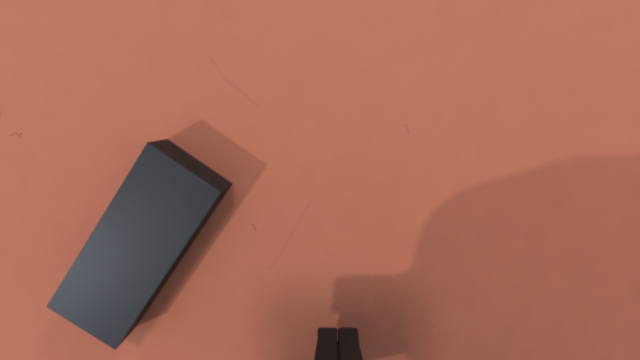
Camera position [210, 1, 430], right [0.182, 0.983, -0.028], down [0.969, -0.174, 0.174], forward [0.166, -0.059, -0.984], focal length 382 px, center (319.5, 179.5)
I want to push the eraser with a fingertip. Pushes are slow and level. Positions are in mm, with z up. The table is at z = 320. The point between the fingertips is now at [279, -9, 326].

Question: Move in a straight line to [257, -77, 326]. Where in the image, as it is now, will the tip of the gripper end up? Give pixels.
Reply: [102, 319]

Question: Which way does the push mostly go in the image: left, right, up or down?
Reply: left

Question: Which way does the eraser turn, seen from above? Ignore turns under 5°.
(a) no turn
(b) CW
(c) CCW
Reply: b
